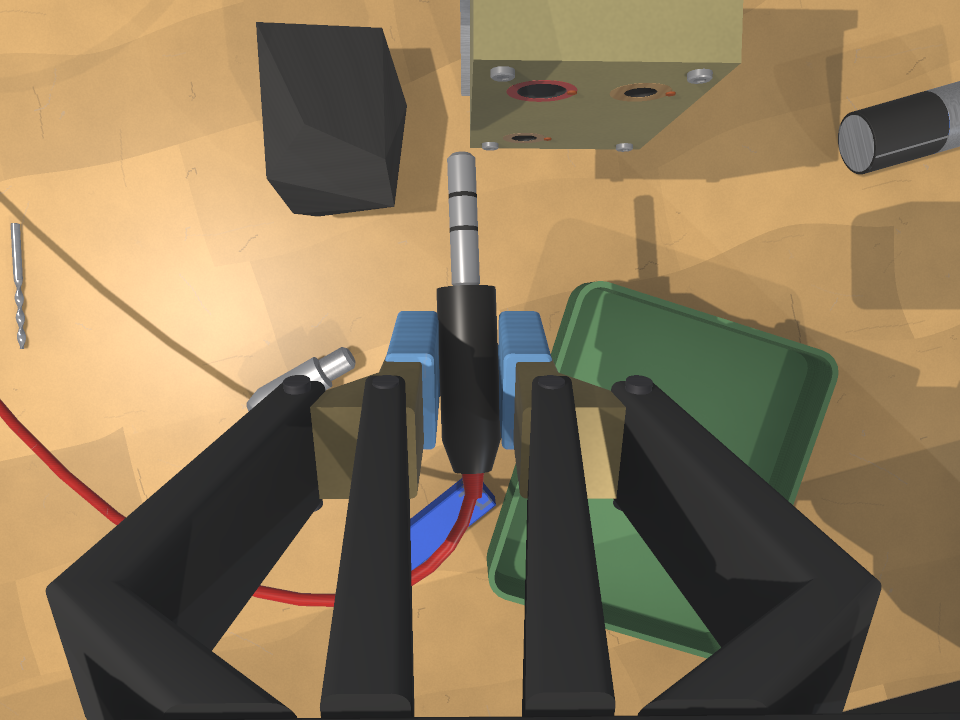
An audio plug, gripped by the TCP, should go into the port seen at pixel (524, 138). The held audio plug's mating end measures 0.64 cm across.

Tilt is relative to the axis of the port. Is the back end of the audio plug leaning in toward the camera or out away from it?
toward
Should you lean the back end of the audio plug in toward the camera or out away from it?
away
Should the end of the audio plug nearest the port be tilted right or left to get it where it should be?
right
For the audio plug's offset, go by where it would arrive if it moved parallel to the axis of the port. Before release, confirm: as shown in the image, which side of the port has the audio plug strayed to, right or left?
Left
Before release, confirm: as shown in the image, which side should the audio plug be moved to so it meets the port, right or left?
Right
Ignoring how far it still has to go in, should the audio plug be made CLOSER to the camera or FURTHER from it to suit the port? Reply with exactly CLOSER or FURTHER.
FURTHER
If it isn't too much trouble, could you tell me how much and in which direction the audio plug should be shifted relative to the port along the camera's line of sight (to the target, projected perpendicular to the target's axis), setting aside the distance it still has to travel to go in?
26.3 mm away from the camera
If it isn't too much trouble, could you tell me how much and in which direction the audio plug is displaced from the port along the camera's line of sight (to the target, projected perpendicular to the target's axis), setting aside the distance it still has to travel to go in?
26.3 mm toward the camera
